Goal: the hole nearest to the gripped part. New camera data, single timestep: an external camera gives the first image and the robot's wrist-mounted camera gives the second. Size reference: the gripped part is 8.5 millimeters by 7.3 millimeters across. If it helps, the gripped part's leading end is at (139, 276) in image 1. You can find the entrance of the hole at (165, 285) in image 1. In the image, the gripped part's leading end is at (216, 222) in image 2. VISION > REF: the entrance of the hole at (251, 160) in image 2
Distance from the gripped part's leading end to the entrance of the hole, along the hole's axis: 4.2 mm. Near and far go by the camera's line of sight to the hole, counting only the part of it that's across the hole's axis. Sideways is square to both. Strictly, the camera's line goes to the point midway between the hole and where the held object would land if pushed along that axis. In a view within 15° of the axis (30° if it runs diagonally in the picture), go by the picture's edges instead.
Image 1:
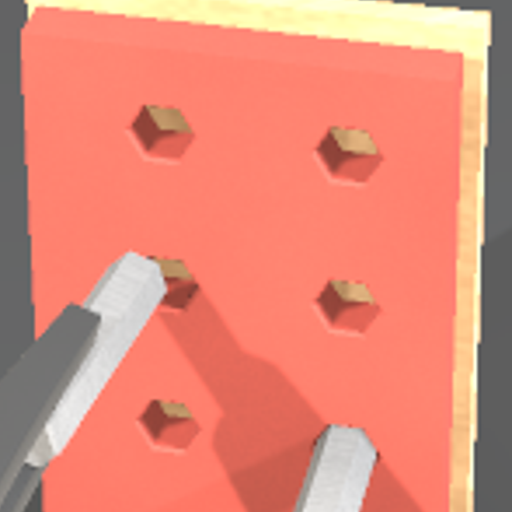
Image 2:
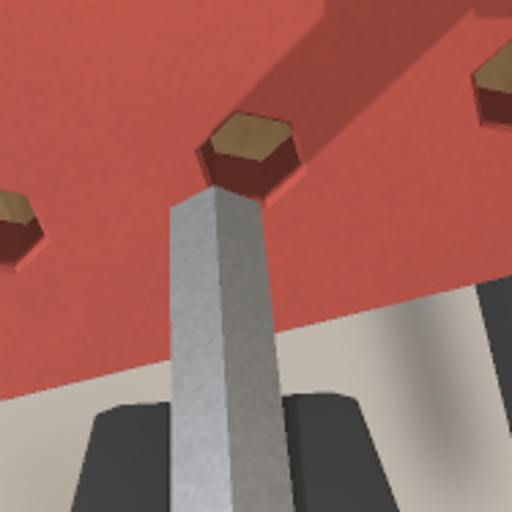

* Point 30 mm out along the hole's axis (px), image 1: (105, 419)
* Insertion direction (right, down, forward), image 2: [-0.03, -0.53, 0.85]
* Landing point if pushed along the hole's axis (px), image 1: (147, 258)
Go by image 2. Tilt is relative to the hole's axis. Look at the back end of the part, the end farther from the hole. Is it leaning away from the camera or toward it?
Away
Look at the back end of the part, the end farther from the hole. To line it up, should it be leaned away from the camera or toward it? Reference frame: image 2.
Toward it
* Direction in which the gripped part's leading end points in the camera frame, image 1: [0.34, -0.44, 0.83]
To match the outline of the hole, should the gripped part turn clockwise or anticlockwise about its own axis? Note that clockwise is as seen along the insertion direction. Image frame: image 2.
Anticlockwise
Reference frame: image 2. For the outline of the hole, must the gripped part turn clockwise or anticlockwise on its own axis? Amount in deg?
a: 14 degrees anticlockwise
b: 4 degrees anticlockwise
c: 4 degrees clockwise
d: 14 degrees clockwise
a
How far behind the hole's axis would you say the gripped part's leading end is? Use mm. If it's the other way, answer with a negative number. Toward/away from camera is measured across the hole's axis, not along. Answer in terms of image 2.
3
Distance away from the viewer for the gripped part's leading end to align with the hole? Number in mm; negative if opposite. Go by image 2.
-3
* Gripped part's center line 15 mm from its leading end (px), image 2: (223, 355)
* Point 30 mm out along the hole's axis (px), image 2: (269, 408)
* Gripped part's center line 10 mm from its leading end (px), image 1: (111, 317)
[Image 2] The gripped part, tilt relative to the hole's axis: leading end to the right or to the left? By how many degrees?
1 degree left
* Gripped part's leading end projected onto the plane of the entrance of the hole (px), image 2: (215, 195)
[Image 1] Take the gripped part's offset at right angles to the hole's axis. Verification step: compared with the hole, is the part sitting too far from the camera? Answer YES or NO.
NO
